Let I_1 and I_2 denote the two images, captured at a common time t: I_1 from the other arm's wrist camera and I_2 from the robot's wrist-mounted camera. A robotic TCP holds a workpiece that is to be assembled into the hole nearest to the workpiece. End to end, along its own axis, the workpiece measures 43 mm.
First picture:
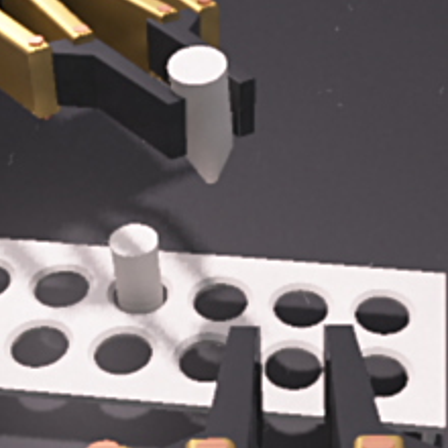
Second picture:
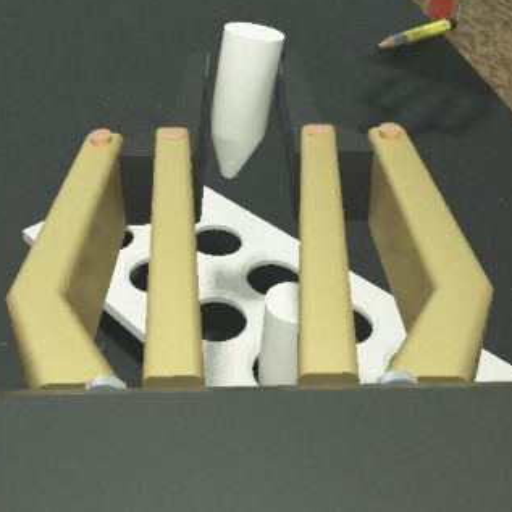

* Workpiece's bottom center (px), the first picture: (211, 178)
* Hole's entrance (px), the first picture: (220, 298)
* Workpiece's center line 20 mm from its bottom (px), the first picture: (205, 129)
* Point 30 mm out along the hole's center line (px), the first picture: (216, 232)
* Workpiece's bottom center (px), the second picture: (228, 174)
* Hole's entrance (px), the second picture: (216, 313)
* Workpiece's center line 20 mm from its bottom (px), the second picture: (240, 110)
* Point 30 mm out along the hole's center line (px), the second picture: (221, 236)
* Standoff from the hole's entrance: 52 mm
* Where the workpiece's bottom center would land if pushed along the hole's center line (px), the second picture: (219, 315)
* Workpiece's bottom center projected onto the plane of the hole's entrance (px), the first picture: (217, 298)
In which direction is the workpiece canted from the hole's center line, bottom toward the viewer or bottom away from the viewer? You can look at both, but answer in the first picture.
Away
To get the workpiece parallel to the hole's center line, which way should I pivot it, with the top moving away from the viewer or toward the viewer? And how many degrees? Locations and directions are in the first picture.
7° away
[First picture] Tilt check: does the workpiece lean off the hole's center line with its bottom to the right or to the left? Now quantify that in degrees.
3° right
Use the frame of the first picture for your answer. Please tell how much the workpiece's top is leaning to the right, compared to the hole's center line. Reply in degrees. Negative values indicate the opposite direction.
-3
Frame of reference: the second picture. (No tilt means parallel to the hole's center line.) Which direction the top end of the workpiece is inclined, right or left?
It is inclined to the right.
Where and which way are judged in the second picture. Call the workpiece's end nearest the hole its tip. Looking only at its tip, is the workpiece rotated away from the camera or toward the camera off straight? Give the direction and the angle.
Toward the camera, 4°
